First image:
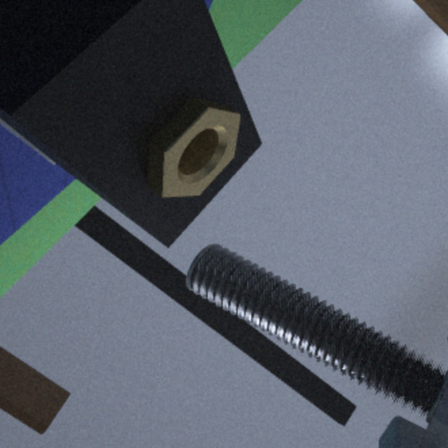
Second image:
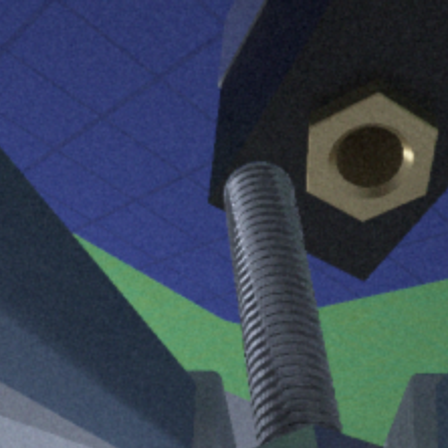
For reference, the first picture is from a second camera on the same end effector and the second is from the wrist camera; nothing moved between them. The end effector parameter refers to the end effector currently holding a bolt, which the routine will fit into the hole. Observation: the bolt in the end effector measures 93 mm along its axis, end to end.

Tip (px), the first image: [203, 266]
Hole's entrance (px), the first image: [203, 155]
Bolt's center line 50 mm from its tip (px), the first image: [349, 345]
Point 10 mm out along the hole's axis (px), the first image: [228, 172]
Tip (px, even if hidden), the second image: [258, 190]
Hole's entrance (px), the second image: [370, 162]
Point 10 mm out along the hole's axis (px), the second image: [371, 187]
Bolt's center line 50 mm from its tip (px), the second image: [285, 354]
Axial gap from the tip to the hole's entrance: 19.9 mm
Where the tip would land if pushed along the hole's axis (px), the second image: [261, 139]
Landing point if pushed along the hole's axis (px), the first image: [154, 229]
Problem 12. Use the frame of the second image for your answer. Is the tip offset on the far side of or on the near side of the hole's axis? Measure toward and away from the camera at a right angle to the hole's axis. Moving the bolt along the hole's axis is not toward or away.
Near side
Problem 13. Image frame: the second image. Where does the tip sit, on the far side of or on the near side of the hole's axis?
Near side
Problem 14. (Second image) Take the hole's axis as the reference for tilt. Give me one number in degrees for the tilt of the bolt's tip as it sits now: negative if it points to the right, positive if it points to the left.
+8°
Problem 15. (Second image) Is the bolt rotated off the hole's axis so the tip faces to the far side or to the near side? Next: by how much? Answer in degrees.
Near side, 1°
